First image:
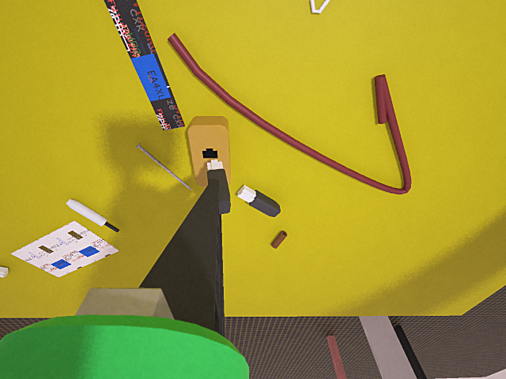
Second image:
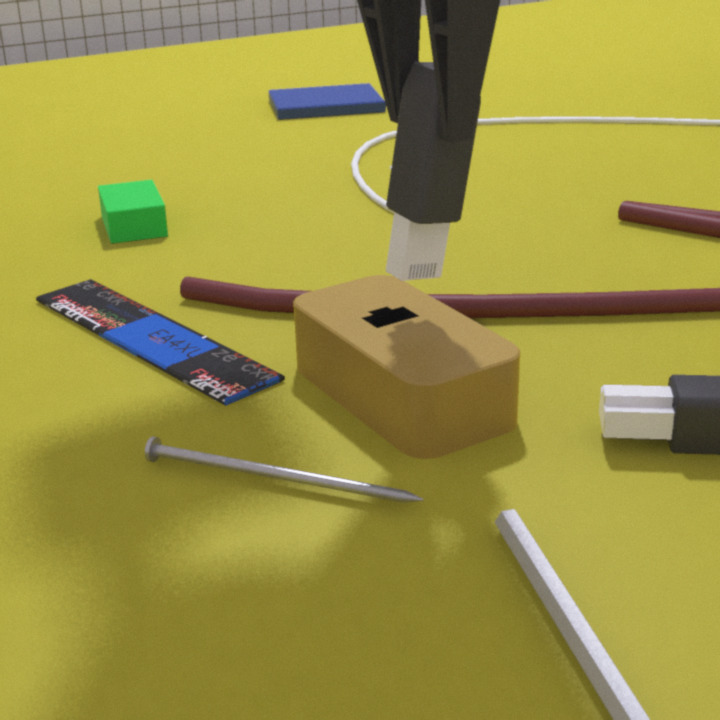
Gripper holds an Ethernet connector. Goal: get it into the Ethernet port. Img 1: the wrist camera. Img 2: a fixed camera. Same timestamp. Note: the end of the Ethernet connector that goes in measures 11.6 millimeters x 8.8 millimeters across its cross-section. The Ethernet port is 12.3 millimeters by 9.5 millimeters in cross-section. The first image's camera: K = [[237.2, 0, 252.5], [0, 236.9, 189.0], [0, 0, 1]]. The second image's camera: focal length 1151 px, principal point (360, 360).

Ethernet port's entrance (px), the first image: (210, 154)
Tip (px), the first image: (214, 165)
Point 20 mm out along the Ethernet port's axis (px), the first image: (207, 167)
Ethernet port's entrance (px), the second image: (390, 317)
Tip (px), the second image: (413, 274)
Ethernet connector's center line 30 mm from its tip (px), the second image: (432, 151)
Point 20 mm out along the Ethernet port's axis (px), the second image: (389, 239)
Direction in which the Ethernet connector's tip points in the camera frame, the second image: [-0.13, 0.91, 0.39]
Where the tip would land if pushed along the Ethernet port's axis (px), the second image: (413, 317)
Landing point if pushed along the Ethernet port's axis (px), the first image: (215, 158)
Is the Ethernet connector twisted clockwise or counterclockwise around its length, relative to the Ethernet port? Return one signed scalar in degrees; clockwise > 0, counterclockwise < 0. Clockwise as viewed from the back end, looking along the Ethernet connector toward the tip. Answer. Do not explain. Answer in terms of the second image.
0.0
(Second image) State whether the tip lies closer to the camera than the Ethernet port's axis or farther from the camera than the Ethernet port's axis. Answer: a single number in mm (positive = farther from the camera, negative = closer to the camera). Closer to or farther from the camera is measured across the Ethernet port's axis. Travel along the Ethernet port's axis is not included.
-0.5
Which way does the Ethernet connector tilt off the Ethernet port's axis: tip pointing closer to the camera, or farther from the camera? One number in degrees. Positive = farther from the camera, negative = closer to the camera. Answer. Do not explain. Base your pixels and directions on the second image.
-3.5
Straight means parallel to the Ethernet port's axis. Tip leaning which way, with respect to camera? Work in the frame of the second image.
Toward the camera.
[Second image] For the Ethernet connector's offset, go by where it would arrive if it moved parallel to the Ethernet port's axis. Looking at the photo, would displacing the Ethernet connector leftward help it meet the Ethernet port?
Yes
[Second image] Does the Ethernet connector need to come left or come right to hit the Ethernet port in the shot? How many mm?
Left, 5.6 mm
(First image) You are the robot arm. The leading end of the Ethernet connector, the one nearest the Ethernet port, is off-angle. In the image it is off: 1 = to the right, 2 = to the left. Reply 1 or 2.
2
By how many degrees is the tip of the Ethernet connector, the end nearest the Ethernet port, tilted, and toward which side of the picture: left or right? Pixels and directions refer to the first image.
9.5° to the left
